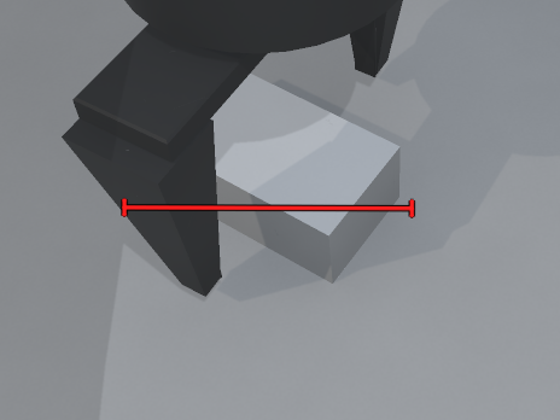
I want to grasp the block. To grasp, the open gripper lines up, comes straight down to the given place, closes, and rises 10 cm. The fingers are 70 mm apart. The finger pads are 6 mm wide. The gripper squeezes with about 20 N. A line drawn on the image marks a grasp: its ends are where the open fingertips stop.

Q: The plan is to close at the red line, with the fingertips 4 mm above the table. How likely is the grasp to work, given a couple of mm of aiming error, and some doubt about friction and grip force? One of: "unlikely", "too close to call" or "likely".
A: unlikely
